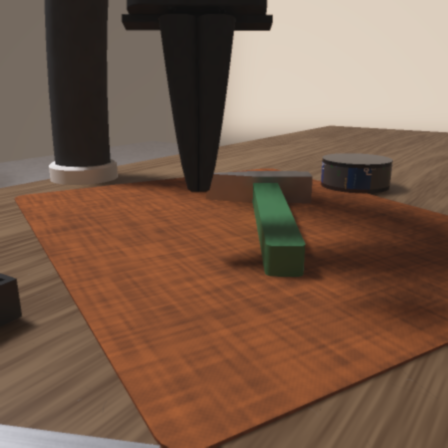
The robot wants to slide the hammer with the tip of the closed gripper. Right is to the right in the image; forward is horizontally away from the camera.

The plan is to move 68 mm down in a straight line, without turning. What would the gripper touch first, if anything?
The table
